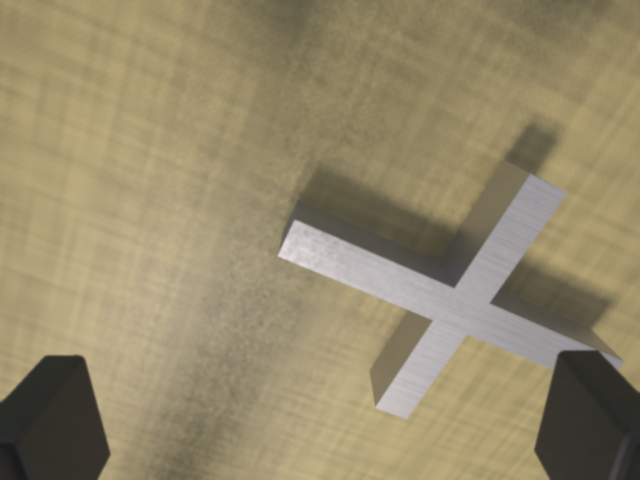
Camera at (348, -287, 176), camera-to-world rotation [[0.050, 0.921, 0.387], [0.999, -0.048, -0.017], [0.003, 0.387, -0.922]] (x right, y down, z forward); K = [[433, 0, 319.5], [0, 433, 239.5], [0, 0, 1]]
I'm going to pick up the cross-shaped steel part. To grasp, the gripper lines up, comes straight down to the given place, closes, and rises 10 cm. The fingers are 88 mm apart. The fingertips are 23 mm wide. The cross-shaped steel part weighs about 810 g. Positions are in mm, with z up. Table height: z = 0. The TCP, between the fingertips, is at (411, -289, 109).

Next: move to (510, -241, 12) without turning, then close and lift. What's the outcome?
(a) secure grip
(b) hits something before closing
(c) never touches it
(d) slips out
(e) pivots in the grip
d

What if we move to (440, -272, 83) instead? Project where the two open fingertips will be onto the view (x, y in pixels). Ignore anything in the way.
(228, 413) and (544, 410)

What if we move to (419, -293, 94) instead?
(122, 386) and (494, 383)

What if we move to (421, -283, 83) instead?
(178, 360) and (513, 357)
